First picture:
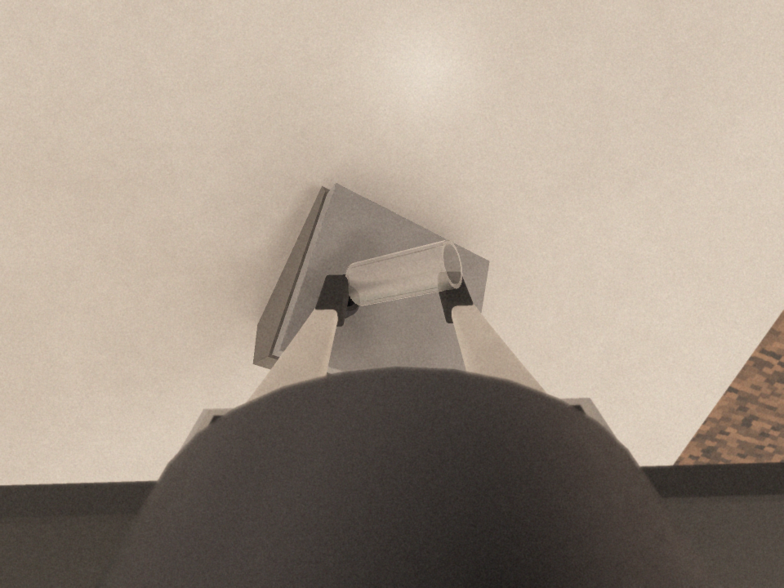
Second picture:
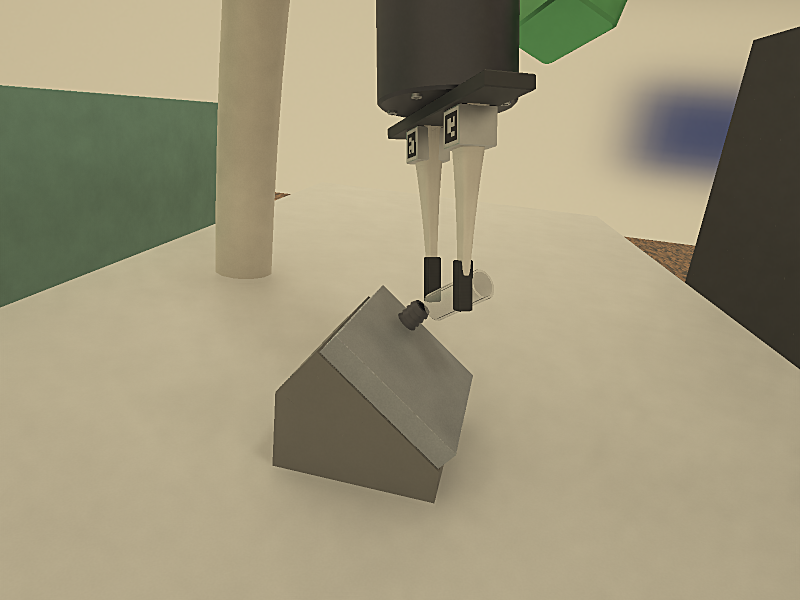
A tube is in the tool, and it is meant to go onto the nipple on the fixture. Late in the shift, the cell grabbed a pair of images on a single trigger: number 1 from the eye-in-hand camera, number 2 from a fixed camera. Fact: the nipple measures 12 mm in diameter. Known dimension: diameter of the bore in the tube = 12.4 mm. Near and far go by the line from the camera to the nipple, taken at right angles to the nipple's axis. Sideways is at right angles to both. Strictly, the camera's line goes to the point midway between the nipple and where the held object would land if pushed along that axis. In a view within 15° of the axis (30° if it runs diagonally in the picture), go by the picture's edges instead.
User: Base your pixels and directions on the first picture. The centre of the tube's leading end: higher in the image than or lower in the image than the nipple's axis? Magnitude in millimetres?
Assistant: higher, 2 mm
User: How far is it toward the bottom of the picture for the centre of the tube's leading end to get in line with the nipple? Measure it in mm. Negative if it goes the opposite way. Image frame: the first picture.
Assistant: +2
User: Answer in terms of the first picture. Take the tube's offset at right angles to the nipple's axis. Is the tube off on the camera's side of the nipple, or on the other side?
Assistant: the other side
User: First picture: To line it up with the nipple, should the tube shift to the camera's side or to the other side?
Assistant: the camera's side
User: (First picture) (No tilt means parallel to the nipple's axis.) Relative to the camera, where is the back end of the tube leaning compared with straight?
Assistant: Away from the camera
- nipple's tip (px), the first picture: [347, 298]
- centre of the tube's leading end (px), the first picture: [358, 284]
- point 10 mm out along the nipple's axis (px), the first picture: [359, 291]
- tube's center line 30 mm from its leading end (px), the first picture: [438, 267]
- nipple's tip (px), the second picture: [422, 306]
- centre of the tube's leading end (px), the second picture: [435, 306]
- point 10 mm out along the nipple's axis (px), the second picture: [436, 294]
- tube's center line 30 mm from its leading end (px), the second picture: [475, 287]
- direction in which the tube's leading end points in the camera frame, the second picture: [-0.59, 0.31, 0.75]
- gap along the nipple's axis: 5 mm
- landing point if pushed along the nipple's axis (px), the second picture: [428, 313]
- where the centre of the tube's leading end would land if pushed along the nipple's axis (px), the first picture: [352, 287]
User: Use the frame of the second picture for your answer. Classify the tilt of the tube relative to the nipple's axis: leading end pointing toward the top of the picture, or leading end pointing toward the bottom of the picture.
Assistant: up
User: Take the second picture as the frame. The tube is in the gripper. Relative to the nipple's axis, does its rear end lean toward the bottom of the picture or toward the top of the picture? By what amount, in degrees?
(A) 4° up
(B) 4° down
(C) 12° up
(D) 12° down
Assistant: D
